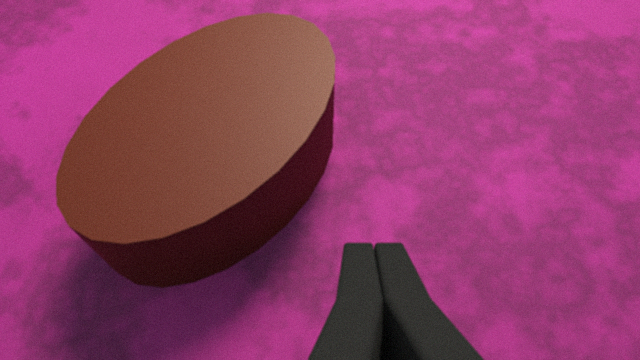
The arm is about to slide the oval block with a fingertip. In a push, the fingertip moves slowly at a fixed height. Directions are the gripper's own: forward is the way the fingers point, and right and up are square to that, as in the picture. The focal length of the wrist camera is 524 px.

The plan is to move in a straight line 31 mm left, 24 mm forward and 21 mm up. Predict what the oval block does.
It slides along with almost no turn.
